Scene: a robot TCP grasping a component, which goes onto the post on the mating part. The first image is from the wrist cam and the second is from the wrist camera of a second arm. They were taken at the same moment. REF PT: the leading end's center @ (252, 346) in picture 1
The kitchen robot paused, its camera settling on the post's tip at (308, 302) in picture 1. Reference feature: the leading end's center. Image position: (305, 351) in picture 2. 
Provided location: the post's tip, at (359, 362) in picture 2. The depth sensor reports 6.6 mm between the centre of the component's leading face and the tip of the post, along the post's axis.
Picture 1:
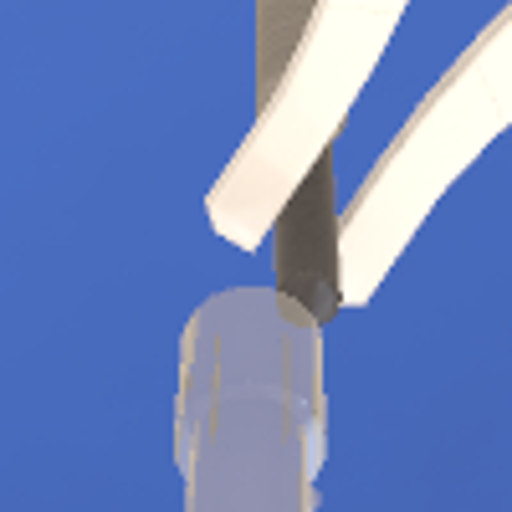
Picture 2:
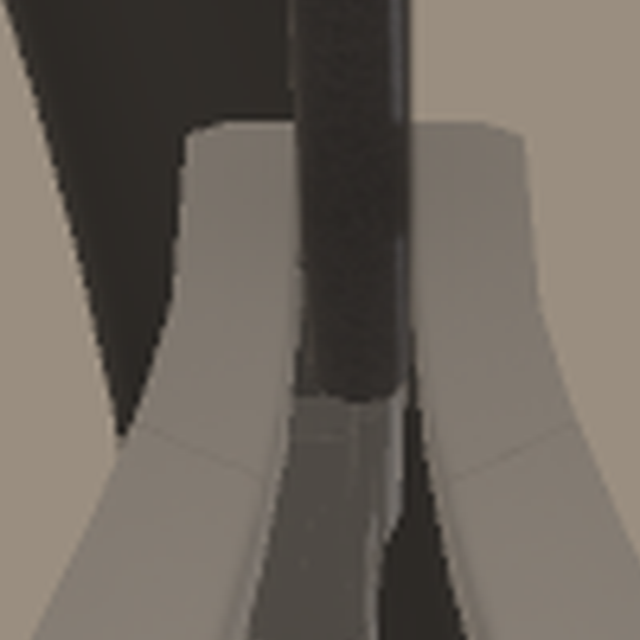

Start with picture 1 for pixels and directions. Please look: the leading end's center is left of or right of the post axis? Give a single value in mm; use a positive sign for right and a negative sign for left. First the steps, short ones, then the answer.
Leading end at (252, 346), post at (308, 302)
Gap along the axis ≈ 6.6 mm
Pushed straight on, it lands at (252, 316)
Its miss has a component of 56.7 px left
Scale that way ≈ 8.92 px/mm
Offset = 56.7 / 8.92 = 6.4 mm
Final answer: -6.4

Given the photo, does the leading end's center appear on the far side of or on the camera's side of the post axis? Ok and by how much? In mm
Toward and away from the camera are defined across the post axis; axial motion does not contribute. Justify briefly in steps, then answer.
Picture 1: leading end at (252, 346), post at (308, 302)
Picture 2: leading end at (305, 351), post at (359, 362)
Let g be the gap along the axis, d the offset away from picture 1's camera, and s the offset to the right in picture 1
s ≈ -6.4 mm
In picture 1 it looks 4.6 mm out along the axis: 0.5 g + 0.87 d + 0.02 s = 4.6
In picture 2 it looks -0.9 mm out along the axis: 0.53 g - 0.68 d + 0.51 s = -0.9
Solving: g = 6.6 mm, d = 1.7 mm
Final answer: Far side, 1.7 mm

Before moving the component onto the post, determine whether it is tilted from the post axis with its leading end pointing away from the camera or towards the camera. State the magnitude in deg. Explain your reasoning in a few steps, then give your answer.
If it were straight, the component would be seen about 31° from end-on
It's seen about 29° from end-on
Its rear end leans 31 - 29 = 2° towards the camera, so its leading end points away from the camera
Final answer: Away, 2°
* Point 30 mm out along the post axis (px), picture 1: (314, 452)
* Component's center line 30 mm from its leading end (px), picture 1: (248, 496)
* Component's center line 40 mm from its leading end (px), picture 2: (307, 611)
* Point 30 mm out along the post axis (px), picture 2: (365, 562)
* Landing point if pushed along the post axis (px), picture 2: (302, 303)

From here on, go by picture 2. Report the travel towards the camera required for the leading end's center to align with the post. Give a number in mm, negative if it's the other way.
5.2
